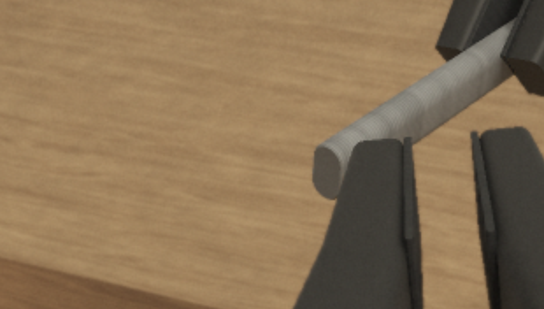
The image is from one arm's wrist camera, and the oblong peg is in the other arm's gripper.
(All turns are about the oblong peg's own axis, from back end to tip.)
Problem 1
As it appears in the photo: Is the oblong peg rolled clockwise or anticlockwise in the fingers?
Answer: clockwise

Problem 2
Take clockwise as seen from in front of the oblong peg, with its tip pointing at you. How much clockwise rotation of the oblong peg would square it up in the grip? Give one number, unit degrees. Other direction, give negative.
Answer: -14

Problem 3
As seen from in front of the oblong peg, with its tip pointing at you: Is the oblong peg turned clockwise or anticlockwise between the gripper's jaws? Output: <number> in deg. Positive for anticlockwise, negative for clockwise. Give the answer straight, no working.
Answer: -14
